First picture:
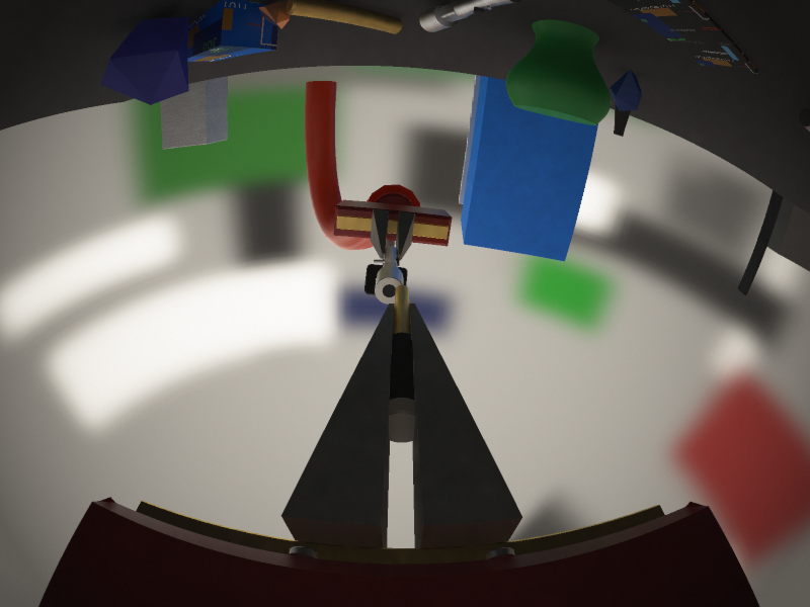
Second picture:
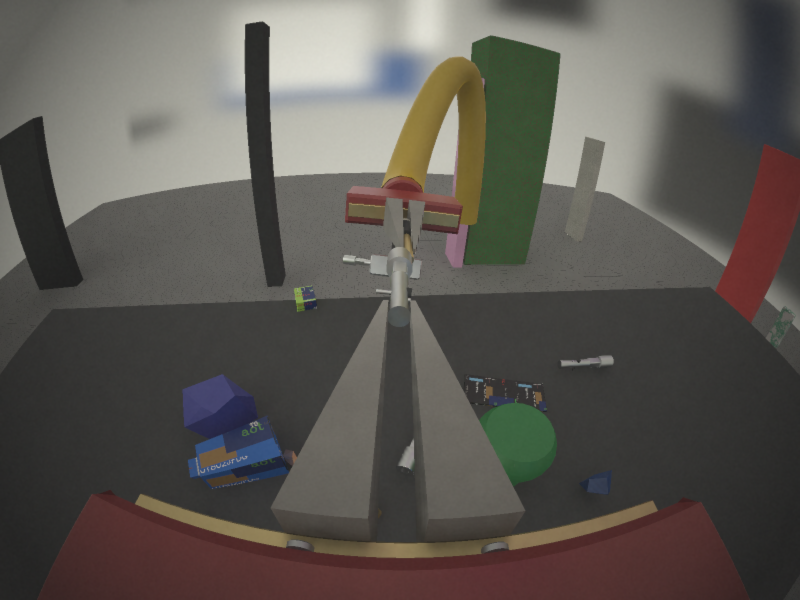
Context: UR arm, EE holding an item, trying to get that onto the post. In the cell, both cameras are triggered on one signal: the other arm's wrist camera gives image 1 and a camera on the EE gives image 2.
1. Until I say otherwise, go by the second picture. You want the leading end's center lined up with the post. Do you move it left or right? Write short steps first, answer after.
Leading end at (399, 258), post at (408, 259)
Gap along the axis ≈ 7.6 mm
Pushed straight on, it lands at (399, 254)
Its miss has a component of 9.0 px left
Scale that way ≈ 1.44 px/mm
Offset = 9.0 / 1.44 = 6.2 mm
Answer: right
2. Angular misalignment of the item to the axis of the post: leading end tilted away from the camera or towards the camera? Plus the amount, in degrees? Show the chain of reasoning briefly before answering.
Leading end at (399, 258)
50 mm back along its center line: (399, 288)
If it were straight, that would be at (400, 291)
The difference has a component of 3.1 px towards the camera
At about 1.68 px/mm, that's 3.1 / 1.68 = 1.8 mm
Its back end leans asin(1.8 / 50) = 2° that way, so its leading end points away from the camera
Answer: away, 2°
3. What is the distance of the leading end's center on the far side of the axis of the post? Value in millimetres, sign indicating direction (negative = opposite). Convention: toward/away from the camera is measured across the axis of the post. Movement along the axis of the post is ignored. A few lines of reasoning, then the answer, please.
Leading end at (399, 258), post at (408, 259)
Gap along the axis ≈ 7.6 mm
Pushed straight on, it lands at (399, 254)
Its miss has a component of 6.3 px towards the camera
Scale that way ≈ 1.34 px/mm
Offset = 6.3 / 1.34 = 4.7 mm
Answer: -4.7
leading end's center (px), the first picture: (389, 291)
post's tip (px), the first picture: (402, 291)
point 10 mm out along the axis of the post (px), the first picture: (402, 283)
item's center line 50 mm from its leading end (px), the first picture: (390, 264)
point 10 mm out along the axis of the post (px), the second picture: (409, 265)
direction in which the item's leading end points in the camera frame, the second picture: [0.00, -0.43, 0.90]
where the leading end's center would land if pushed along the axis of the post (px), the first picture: (388, 296)
